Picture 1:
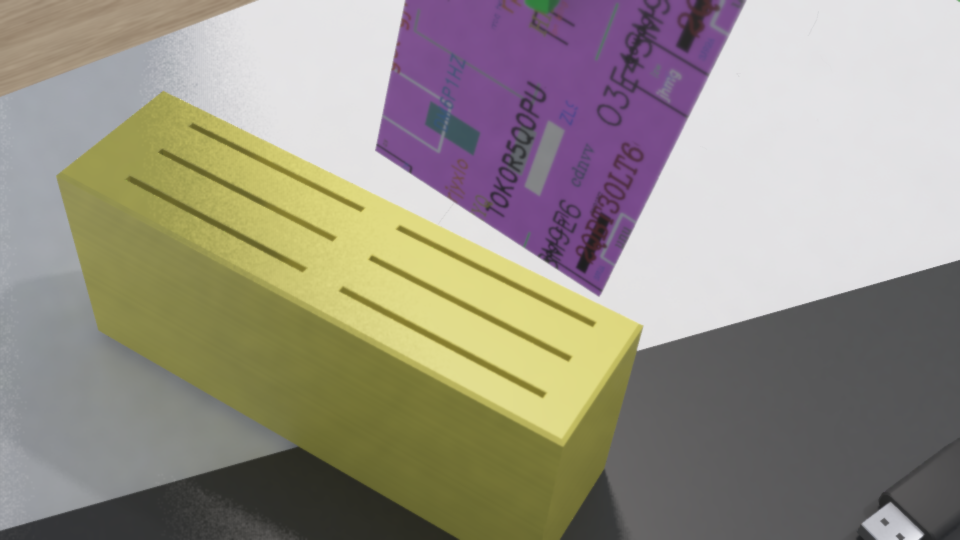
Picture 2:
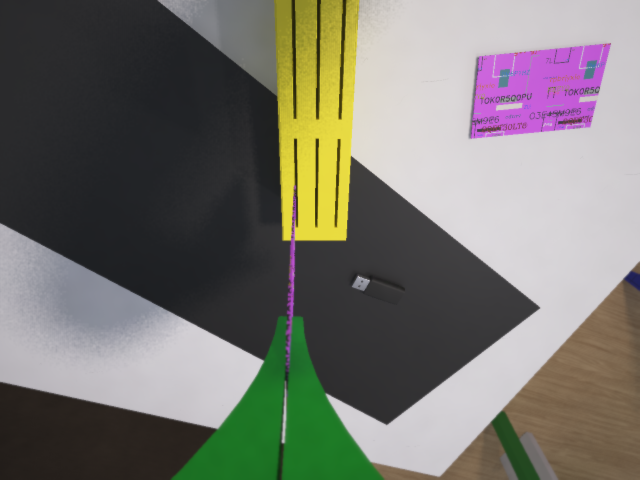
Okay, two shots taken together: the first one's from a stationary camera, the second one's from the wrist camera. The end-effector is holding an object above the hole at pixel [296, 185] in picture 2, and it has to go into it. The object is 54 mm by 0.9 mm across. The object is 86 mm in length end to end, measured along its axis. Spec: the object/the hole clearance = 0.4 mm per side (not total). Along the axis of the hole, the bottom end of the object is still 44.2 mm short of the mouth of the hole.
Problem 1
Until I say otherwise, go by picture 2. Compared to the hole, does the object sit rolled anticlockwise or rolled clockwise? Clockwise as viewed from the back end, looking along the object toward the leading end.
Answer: Clockwise
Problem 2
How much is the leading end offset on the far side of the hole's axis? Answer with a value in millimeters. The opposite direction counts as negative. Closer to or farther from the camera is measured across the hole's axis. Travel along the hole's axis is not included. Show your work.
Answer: Picture 2: leading end at (294, 233), hole at (296, 185)
Picture 1: leading end at (485, 221), hole at (439, 340)
Let g be the gap along the axis, d the offset away from picture 2's camera, and s the offset to the right in picture 2
s ≈ 0.6 mm
In picture 2 it looks 23.3 mm out along the axis: 0.35 g + 0.94 d = 23.3
In picture 1 it looks 24.0 mm out along the axis: 0.62 g - 0.43 d + 0.66 s = 24.0
Solving: g = 43.9 mm, d = 8.4 mm
Final answer: +8.4
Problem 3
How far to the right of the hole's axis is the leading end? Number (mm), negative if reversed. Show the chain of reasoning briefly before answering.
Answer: Leading end at (294, 233), hole at (296, 185)
Gap along the axis ≈ 44.2 mm
Pushed straight in, it lands at (296, 199)
Its miss has a component of 1.0 px to the right
Scale that way ≈ 1.7 px/mm
Offset = 1.0 / 1.7 = 0.6 mm
Final answer: +0.6
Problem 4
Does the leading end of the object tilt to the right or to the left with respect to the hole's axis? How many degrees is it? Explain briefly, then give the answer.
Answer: Leading end at (294, 233)
50 mm back along its center line: (290, 310)
If it were straight, that would be at (290, 294)
The difference has a component of 1.6 px to the right
At about 2.62 px/mm, that's 1.6 / 2.62 = 0.6 mm
Its back end leans asin(0.6 / 50) = 1° that way, so its leading end points to the left
Final answer: Left, 1°
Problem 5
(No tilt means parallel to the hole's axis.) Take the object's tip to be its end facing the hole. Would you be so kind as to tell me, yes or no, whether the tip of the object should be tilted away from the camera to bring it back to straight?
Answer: Yes
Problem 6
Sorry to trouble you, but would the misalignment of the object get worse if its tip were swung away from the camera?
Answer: No
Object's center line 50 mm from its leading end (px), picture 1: (547, 33)
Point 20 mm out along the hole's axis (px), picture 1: (443, 282)
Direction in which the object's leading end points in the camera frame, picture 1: [-0.20, 0.59, 0.79]
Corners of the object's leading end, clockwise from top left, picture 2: (293, 187), (295, 188), (294, 272), (292, 272)
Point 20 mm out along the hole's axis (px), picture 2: (295, 198)
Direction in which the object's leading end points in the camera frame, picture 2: [-0.03, -0.61, 0.79]
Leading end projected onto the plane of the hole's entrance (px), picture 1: (471, 356)
